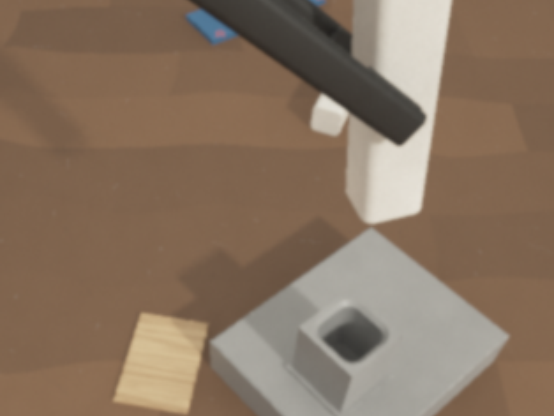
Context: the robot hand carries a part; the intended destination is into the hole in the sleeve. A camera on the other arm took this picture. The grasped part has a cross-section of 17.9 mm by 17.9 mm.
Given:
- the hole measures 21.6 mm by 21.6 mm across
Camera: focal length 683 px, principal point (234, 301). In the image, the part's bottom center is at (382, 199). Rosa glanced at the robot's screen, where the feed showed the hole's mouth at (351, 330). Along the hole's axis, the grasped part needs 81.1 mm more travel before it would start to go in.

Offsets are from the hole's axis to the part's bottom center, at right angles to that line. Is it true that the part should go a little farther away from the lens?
Yes

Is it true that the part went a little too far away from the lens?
No

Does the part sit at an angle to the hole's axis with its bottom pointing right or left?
right

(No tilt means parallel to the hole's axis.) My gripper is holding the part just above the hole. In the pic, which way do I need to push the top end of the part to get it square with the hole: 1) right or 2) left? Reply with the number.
1

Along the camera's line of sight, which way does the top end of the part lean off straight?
Away from the camera

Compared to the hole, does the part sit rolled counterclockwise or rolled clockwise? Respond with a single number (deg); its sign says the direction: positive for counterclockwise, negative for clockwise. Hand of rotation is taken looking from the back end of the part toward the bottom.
-27

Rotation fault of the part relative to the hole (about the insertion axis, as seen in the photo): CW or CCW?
CW

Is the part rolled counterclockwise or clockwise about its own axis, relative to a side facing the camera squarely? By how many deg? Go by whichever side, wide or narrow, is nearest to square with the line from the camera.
25° counterclockwise

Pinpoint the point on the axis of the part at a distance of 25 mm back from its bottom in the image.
(389, 126)

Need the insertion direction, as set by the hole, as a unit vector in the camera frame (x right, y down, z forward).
[-0.02, 0.57, 0.82]

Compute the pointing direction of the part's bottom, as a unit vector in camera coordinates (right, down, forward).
[0.09, 0.66, 0.75]

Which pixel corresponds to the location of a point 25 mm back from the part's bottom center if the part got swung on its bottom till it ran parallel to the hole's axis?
(401, 132)

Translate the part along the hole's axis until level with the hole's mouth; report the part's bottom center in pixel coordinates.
(342, 344)

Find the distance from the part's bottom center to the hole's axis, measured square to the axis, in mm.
7.4
